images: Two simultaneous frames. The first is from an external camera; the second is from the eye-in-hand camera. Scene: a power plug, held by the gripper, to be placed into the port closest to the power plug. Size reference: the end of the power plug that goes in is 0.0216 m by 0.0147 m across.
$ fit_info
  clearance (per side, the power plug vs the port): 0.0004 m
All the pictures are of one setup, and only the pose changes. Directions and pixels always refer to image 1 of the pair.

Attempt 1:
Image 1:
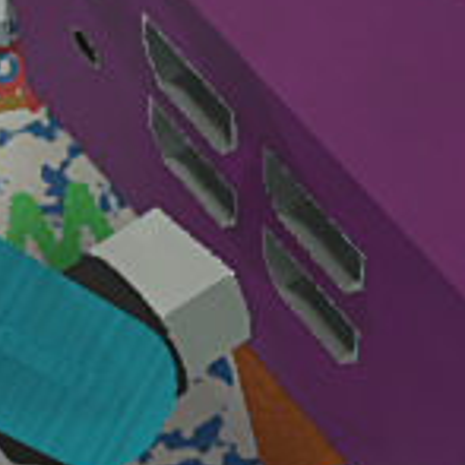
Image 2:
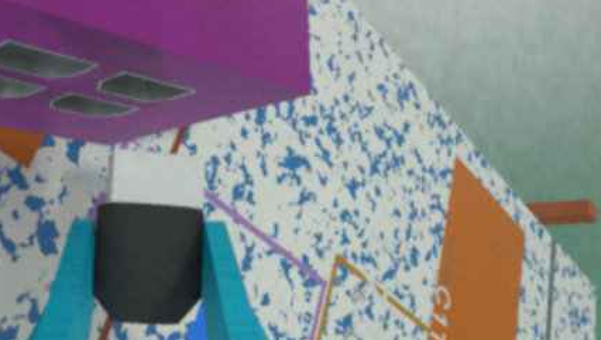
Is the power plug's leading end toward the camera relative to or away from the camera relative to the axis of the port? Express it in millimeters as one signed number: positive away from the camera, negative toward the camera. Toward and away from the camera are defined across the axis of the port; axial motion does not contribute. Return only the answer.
-5.1

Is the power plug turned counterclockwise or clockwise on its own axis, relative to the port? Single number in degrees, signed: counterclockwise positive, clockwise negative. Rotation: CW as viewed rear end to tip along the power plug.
26

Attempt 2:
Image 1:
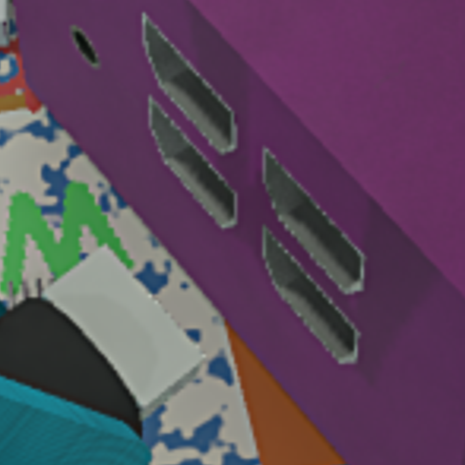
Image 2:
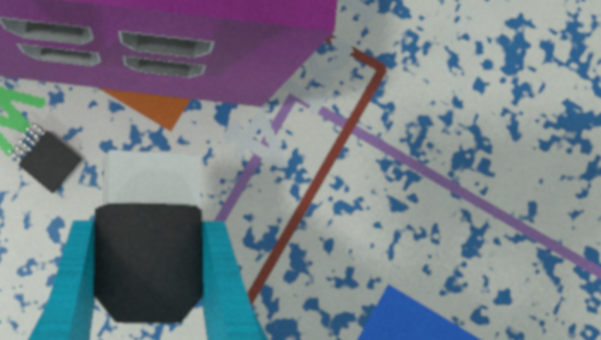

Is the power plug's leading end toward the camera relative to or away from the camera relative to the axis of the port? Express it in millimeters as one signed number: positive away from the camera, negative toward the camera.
-4.0

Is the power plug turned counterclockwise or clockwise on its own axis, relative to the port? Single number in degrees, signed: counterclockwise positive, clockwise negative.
-12

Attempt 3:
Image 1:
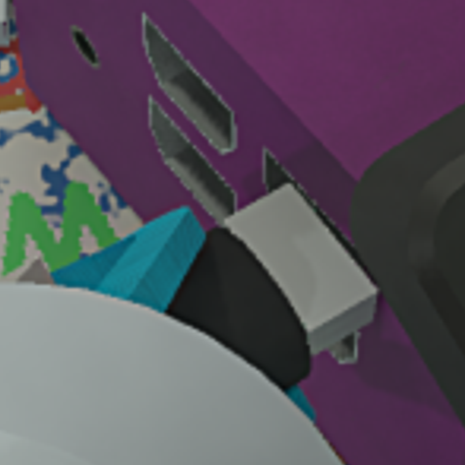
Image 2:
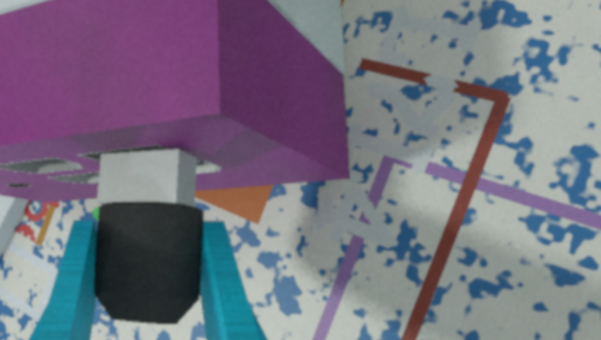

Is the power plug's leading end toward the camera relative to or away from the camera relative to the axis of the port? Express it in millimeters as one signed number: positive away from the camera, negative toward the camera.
-1.6

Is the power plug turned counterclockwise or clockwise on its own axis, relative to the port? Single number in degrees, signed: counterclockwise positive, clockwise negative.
-1

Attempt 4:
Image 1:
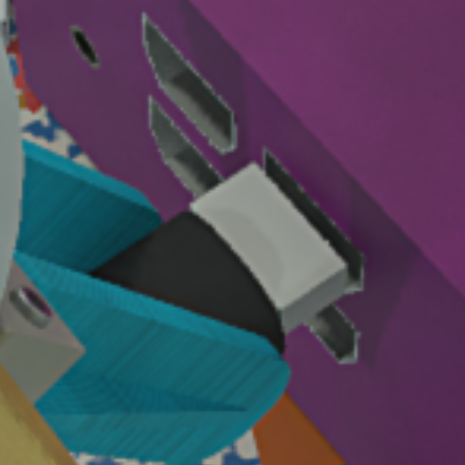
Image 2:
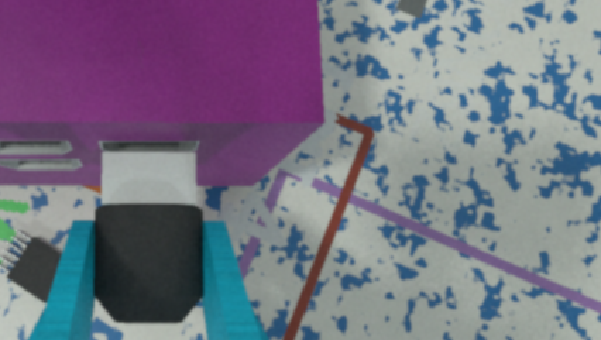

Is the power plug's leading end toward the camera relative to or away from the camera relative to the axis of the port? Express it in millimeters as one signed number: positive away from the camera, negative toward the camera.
0.0

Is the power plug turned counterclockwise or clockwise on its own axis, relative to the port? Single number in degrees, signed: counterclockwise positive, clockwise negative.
0

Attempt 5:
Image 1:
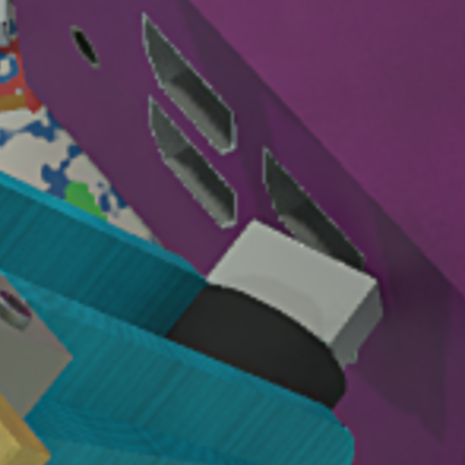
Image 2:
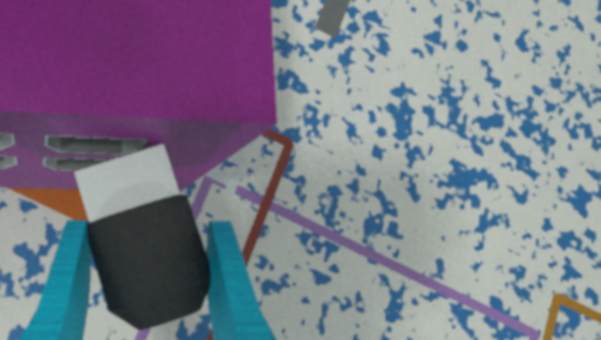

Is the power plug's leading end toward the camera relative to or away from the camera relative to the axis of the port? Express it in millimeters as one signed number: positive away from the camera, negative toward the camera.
-1.0

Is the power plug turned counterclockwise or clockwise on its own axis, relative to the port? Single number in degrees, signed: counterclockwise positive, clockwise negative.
10

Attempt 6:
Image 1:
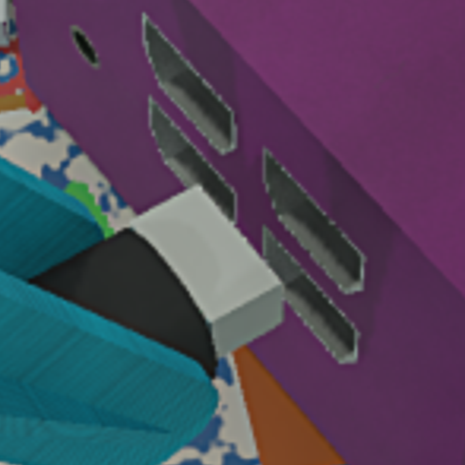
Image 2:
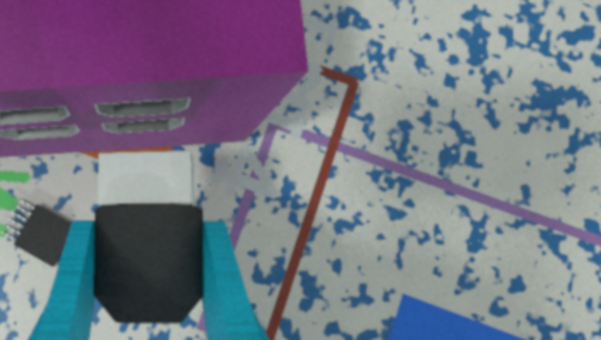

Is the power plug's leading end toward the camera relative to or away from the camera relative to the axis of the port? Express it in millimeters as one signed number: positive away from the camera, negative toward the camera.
-5.0

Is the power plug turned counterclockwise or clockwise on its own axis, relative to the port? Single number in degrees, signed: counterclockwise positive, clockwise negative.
8
